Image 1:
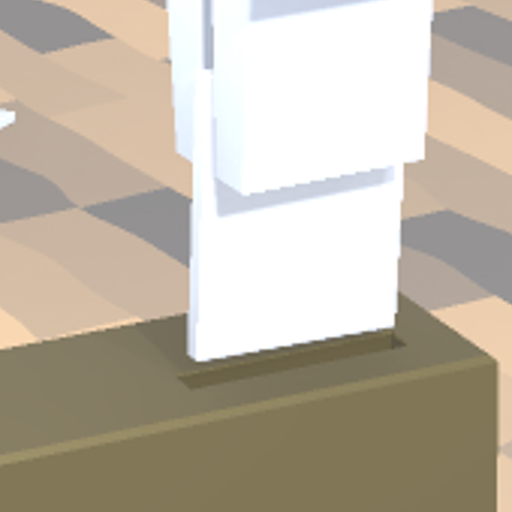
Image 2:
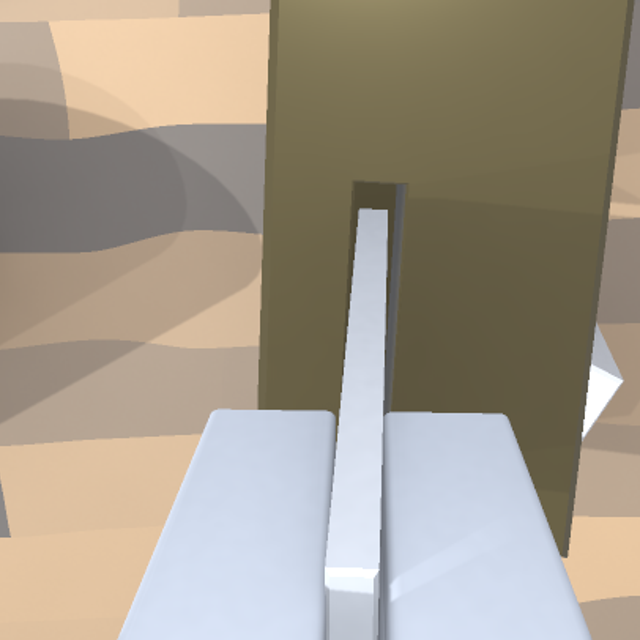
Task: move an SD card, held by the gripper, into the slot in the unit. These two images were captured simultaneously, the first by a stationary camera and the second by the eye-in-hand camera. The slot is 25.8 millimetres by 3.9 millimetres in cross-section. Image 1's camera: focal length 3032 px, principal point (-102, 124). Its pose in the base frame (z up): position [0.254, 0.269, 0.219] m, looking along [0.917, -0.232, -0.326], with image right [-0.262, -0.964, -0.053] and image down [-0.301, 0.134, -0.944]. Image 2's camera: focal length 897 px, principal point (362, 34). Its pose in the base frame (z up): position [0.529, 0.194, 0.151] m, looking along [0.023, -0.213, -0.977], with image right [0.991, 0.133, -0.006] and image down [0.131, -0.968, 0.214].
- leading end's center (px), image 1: (292, 341)
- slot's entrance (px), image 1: (293, 359)
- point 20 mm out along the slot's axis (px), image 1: (291, 185)
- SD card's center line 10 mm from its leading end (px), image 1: (295, 254)
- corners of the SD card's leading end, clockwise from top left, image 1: (187, 355), (384, 320), (394, 327), (196, 363)
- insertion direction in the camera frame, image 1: [0.05, 0.94, 0.33]
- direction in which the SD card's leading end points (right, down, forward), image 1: [0.01, 0.94, 0.34]
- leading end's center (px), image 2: (371, 352)
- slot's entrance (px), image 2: (371, 338)
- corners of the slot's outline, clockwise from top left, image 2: (355, 183), (406, 185), (386, 481), (339, 479)
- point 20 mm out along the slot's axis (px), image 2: (372, 529)
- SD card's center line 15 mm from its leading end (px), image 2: (363, 500)
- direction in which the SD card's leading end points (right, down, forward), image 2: [0.04, -0.25, 0.97]
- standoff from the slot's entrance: 2.2 mm
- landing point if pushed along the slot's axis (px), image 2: (371, 337)
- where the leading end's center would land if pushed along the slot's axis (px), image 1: (292, 360)
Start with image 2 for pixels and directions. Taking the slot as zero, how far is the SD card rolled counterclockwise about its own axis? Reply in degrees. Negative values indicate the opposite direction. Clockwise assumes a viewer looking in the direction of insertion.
+2
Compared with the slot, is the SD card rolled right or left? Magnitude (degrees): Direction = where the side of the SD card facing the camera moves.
2° left
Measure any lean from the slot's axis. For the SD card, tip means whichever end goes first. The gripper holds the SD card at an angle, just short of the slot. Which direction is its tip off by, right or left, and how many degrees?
Right, 2 degrees
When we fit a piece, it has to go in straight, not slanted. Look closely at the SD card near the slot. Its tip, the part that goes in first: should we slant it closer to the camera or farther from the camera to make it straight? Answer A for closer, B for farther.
B
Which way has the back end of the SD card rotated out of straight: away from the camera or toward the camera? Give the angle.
Away from the camera, 2°
